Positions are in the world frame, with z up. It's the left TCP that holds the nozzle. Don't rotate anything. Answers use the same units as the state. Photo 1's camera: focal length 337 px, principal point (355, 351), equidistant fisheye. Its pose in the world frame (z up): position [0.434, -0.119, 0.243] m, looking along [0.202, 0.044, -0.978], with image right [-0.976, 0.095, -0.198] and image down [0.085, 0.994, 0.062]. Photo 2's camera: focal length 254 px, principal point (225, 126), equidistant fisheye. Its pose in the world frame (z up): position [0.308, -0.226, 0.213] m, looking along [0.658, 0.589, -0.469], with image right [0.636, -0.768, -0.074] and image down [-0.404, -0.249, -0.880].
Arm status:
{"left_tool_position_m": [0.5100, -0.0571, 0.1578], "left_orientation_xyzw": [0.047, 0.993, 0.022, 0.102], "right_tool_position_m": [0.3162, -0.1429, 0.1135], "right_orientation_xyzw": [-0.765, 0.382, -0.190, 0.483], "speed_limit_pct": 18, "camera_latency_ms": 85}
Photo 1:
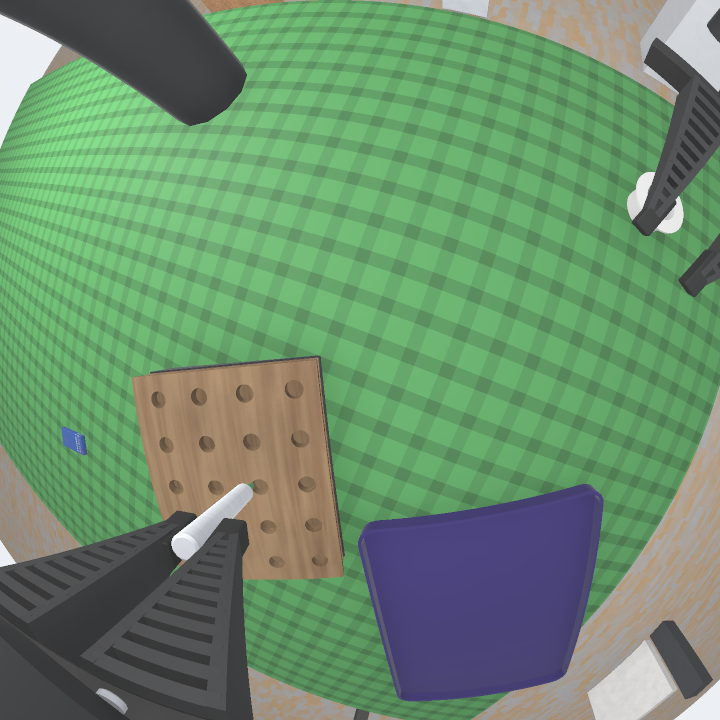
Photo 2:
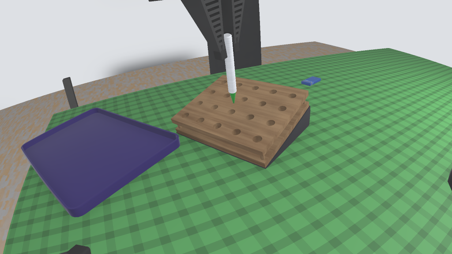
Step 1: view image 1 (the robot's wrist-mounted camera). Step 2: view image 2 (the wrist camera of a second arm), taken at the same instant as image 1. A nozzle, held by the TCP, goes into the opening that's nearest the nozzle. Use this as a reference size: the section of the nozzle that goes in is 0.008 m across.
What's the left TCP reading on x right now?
0.5100
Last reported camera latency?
85 ms
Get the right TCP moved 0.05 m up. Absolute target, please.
[0.3162, -0.1429, 0.1635]
